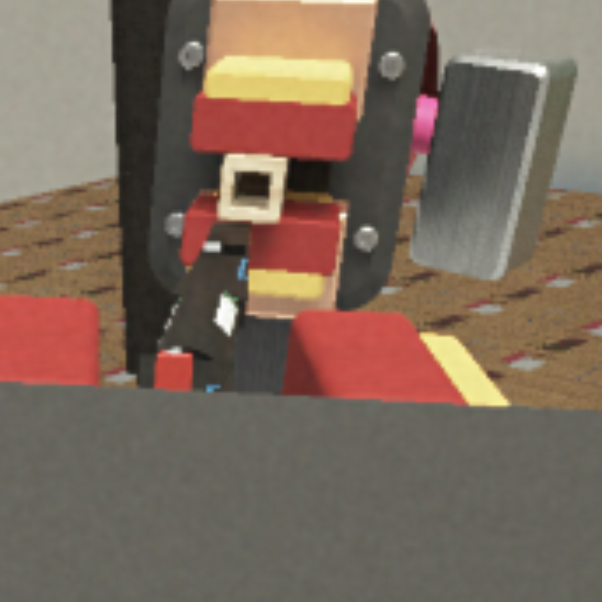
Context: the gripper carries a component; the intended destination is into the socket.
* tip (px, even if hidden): (231,240)
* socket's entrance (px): (251,190)
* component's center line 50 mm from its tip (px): (203,327)
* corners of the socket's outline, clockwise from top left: (235,170), (271,173), (267,210), (231,207)
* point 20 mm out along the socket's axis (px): (242,211)
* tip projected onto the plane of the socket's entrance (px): (247,201)
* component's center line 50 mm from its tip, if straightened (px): (194,325)
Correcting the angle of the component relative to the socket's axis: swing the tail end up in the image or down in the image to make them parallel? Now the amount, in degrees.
0 degrees
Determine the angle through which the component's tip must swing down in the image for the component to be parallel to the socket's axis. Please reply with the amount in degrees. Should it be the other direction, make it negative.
0
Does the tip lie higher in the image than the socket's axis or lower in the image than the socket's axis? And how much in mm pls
lower, 1.9 mm
